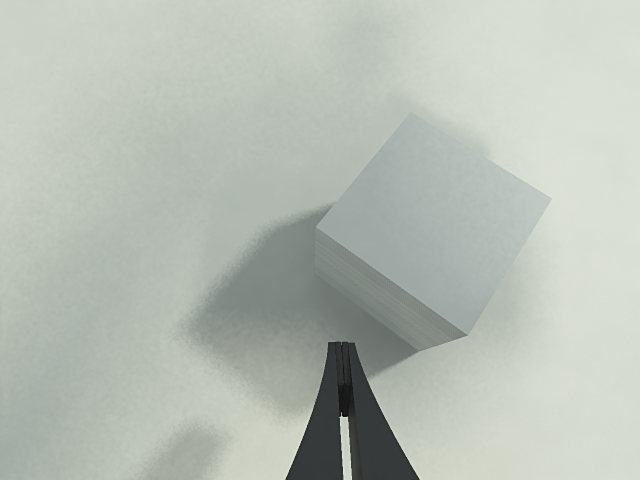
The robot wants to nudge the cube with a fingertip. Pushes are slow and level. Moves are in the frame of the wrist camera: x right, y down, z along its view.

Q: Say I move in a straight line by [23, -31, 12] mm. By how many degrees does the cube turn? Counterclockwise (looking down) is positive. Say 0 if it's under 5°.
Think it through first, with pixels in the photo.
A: The push goes from [340, 357] to [402, 262].
In the photo, it goes mostly up.
The center of mass is at [415, 241]. Projected to the push's height, it's at [430, 220].
The push's line passes through the center of mass.
Pushing up, through the center of mass, slides it with almost no turn.
Answer: 0

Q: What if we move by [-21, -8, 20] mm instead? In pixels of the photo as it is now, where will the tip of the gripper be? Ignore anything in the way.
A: [282, 322]

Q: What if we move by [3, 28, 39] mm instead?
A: [342, 394]

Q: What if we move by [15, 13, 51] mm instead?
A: [366, 353]

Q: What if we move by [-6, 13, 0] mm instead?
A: [322, 396]

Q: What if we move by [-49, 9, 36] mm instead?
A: [220, 354]
